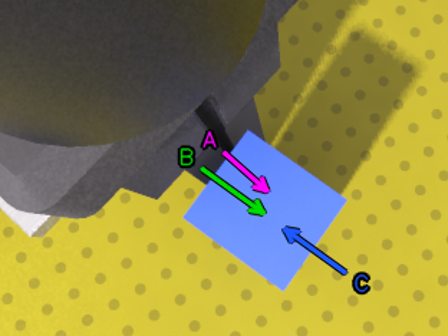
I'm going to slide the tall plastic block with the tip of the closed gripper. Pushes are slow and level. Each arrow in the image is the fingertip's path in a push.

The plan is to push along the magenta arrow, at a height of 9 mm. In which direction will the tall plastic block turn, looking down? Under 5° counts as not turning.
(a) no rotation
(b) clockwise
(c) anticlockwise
b
